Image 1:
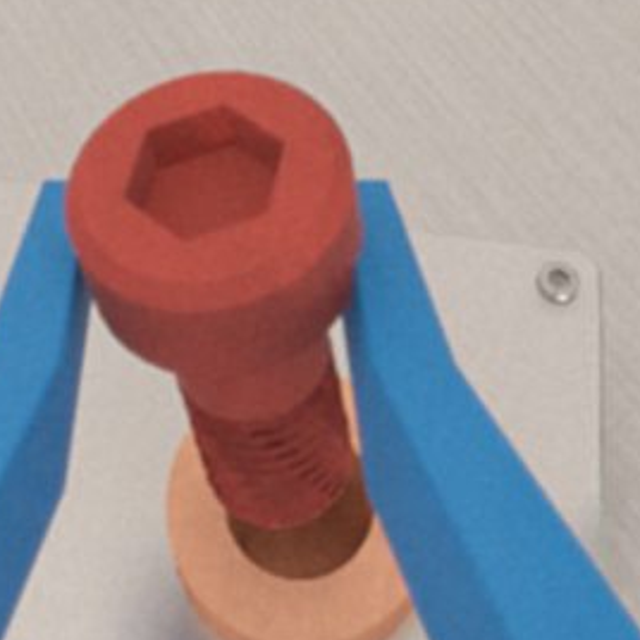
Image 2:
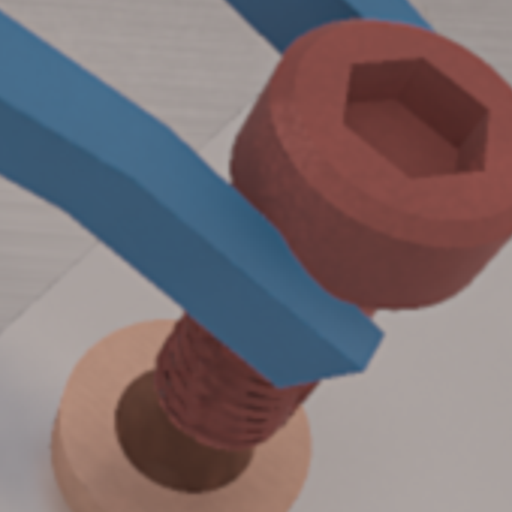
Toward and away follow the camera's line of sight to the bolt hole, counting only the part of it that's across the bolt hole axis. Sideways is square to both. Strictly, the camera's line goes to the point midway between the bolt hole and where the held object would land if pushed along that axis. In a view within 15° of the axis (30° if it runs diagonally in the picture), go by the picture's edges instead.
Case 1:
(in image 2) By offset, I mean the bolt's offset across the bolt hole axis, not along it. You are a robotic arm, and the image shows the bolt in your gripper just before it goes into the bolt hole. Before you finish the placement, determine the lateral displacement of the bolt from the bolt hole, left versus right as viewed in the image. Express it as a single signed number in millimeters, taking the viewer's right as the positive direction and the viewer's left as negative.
+1.6 mm

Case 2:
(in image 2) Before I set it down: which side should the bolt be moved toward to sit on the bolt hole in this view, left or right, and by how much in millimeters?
Left, 1.6 millimeters

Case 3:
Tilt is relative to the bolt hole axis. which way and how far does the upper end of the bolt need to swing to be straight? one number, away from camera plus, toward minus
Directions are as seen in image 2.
-4.3°

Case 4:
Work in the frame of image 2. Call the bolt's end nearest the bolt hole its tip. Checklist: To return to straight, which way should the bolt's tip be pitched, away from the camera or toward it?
The tip should be pitched 4.3° away from the camera.

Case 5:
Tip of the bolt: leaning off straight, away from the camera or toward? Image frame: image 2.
Toward

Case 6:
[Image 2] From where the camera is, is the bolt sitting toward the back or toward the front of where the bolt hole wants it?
back

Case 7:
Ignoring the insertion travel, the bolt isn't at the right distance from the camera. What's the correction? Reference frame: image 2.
Bring it closer to the camera.

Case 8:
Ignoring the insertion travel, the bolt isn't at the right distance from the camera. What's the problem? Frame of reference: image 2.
It's too far from the camera.

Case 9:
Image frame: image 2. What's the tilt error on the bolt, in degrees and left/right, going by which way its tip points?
5.8° left
